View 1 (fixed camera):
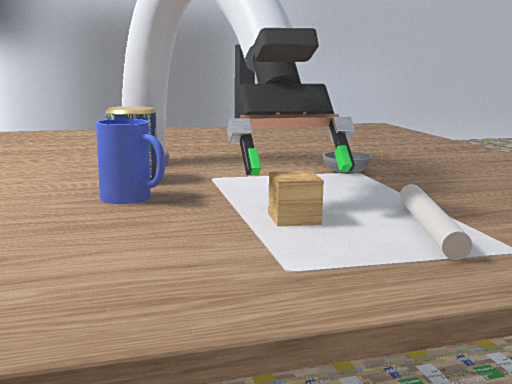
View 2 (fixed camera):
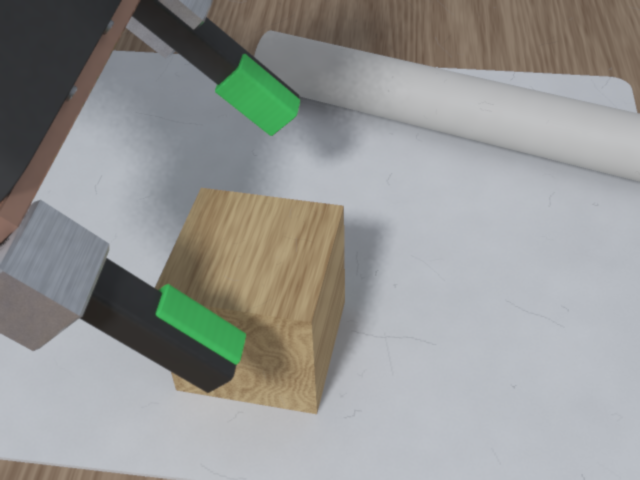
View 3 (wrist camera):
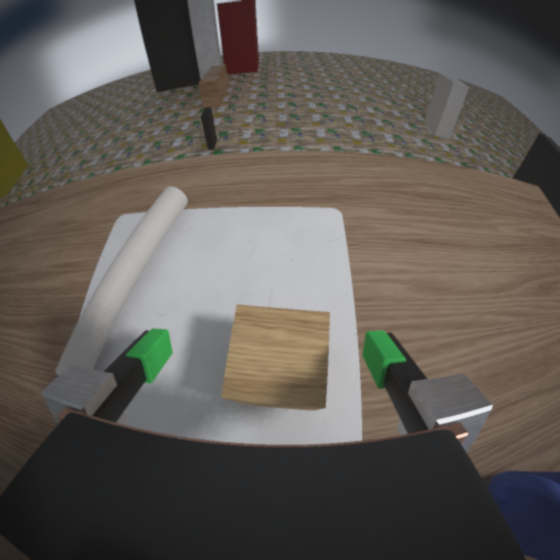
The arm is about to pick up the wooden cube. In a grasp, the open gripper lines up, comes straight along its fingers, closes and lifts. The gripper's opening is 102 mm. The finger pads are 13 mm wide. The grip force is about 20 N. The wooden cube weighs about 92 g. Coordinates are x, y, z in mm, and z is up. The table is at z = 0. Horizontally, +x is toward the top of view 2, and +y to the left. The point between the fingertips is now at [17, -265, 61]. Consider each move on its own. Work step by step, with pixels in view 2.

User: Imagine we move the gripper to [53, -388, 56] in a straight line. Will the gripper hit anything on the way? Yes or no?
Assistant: Path of the gripper's tip: [260, 221] to [598, 154]
Height above the table: 61 mm to 56 mm
Nothing is in the way.
Answer: No

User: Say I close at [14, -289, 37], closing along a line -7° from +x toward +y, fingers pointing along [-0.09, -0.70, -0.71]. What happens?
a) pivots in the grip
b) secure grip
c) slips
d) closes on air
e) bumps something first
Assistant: Open fingertips: [314, 394] and [346, 178]
Their height above the table: 37 mm
Way in: clear.
The fingers overlap it by 30 mm from their tips.
Width at the pads: 53 mm
Once gripped, the pads press on it head-on.
Weight: about 92 g
Center of mass: [258, 299]
The pads can hold that.
Answer: b

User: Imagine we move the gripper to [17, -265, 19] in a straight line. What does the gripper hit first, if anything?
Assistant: Path of the gripper's tip: [260, 221] to [269, 300]
Height above the table: 61 mm to 19 mm
Nothing is in the way.
Answer: Nothing

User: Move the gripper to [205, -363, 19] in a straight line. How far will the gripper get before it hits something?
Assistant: Path of the gripper's tip: [260, 221] to [467, 25]
Height above the table: 61 mm to 19 mm
After 19 mm, a finger hits the wooden cube at [252, 312].
Answer: About 19 mm

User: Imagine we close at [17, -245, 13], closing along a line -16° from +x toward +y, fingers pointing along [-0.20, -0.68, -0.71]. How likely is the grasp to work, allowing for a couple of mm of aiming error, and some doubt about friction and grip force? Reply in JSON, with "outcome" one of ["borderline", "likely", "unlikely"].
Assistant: Open fingertips: [164, 425] and [261, 220]
Their height above the table: 13 mm
Way in: clear.
The fingers overlap it by 21 mm from their tips.
Width at the pads: 53 mm
Once gripped, the pads press on it head-on.
Weight: about 92 g
Center of mass: [258, 299]
The pads can hold that.
Answer: {"outcome": "likely"}

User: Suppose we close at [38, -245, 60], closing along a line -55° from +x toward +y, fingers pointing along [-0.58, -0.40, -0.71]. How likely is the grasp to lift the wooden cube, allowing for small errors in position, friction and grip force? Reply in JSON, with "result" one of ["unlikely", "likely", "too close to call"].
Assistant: Open fingertips: [75, 245] and [325, 130]
Their height above the table: 60 mm
Way in: clear.
Between the pads: nothing. They close 3 mm short of it.
Answer: {"result": "unlikely"}

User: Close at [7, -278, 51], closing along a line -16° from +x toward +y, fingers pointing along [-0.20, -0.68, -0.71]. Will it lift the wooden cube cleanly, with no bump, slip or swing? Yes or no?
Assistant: Open fingertips: [249, 386] and [338, 166]
Their height above the table: 51 mm
Way in: clear.
The fingers overlap it by 10 mm from their tips.
Width at the pads: 54 mm
Once gripped, the pads press on it about 5° from head-on.
Weight: about 92 g
Center of mass: [258, 299]
The pads can hold that.
Answer: Yes

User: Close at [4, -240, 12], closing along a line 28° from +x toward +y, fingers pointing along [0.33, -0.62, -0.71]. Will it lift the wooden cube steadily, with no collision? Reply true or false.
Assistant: Open fingertips: [154, 253] and [260, 448]
Their height above the table: 12 mm
Way in: clear.
The fingers overlap it by 26 mm from their tips.
They meet a corner or a slope.
That's too steep for friction to hold.
Answer: false
